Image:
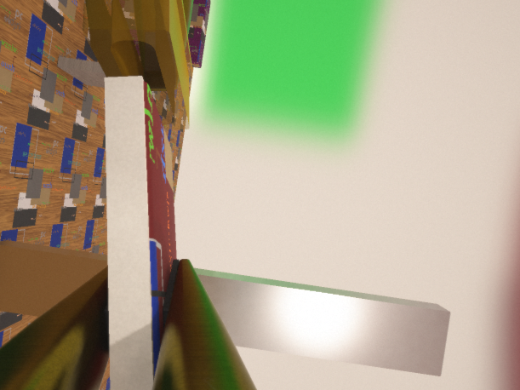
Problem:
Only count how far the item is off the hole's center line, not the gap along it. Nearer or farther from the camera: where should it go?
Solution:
farther
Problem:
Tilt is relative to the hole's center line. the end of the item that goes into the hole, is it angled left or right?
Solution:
left
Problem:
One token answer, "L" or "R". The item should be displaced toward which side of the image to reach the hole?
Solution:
R
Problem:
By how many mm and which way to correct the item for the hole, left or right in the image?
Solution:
1 mm right
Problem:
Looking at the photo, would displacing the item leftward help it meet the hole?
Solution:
No
